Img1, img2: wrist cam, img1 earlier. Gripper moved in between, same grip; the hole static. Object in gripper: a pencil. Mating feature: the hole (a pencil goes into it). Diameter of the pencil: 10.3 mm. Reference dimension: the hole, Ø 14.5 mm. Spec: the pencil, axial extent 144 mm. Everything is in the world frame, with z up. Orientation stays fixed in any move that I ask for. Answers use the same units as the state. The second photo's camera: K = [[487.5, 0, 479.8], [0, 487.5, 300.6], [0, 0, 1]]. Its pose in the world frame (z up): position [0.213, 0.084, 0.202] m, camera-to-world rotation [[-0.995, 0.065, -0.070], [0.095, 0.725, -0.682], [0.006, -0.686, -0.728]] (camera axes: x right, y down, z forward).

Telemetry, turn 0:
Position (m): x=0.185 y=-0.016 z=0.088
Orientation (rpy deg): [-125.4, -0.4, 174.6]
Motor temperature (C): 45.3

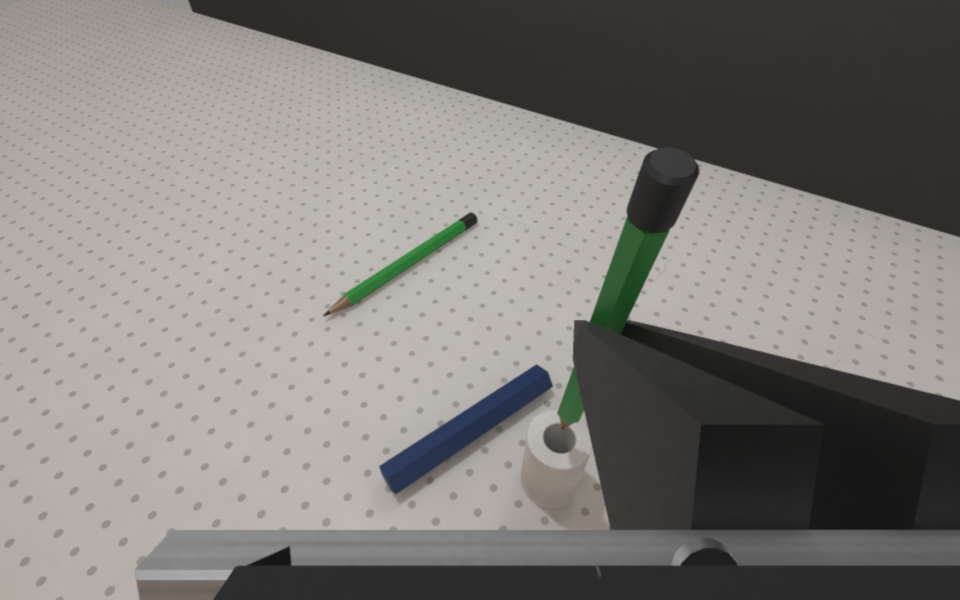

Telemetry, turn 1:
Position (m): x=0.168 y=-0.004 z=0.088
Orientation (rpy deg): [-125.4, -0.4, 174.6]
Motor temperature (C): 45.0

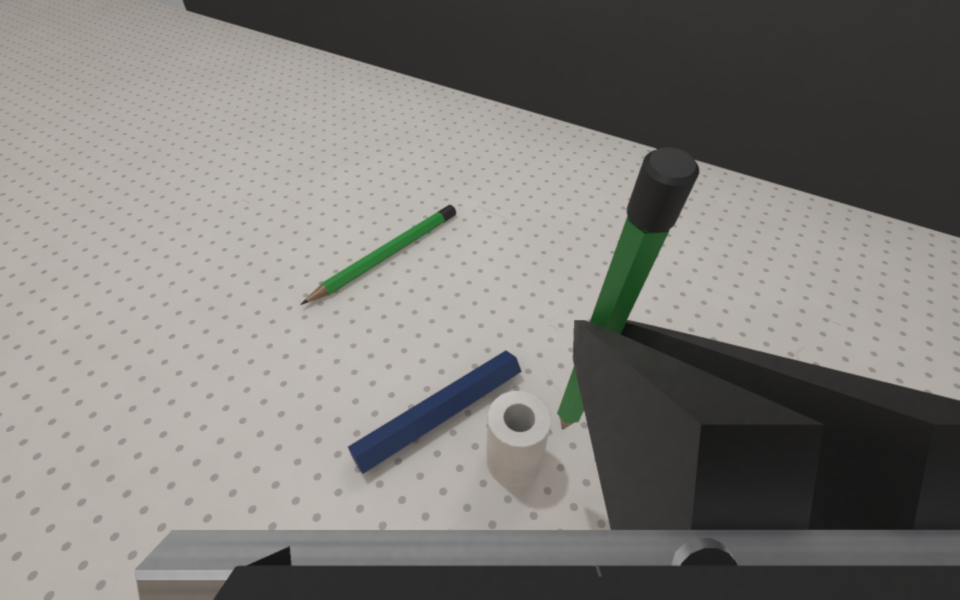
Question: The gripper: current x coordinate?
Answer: 0.168 m
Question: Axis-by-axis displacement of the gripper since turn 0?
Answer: x=-0.017 y=0.012 z=0.000
